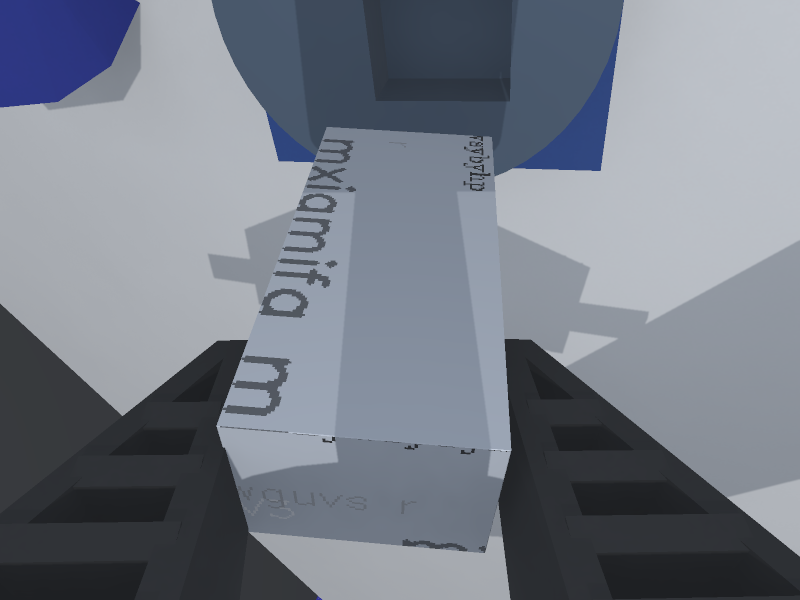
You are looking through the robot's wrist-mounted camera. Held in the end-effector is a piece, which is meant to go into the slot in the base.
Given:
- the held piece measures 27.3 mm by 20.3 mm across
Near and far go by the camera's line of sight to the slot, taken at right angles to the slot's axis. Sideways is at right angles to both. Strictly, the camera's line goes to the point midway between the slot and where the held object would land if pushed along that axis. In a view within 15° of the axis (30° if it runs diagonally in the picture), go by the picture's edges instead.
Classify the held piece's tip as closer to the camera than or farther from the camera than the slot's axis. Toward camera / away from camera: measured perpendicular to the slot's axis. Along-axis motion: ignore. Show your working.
Leading end at [407, 184], slot at [438, 48]
Gap along the axis ≈ 31.9 mm
Pushed straight in, it lands at [439, 105]
Its miss has a component of 50.4 px farther from the camera
Scale that way ≈ 4.66 px/mm
Offset = 50.4 / 4.66 = 10.8 mm
Answer: Farther

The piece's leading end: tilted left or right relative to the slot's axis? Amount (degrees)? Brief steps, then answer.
Leading end at [407, 184]
50 mm back along its center line: [375, 414]
If it were straight, that would be at [314, 410]
The difference has a component of 55.7 px right
At about 8.54 px/mm, that's 55.7 / 8.54 = 6.5 mm
Its tail end leans asin(6.5 / 50) = 7° that way, so its leading end points left
Answer: 7° left

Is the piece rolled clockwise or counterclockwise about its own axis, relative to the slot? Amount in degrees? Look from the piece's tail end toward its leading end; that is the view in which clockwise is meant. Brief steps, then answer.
Across its leading end, its midline runs from [330, 180] to [484, 189]
Matched to the slot, that would run from [331, 188] to [485, 181]
So it's rolled about 7° clockwise
Answer: 7° clockwise

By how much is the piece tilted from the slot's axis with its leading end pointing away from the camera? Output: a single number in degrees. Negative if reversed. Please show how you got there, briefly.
If it were straight, the piece would be seen about 35° from end-on
It's seen about 32° from end-on
Its tail end leans 35 - 32 = 3° closer to the camera, so its leading end points farther from the camera
Answer: +3
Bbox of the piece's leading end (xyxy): [326, 126, 491, 236]
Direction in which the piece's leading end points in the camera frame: [0.08, -0.67, 0.74]
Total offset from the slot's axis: 11.9 mm
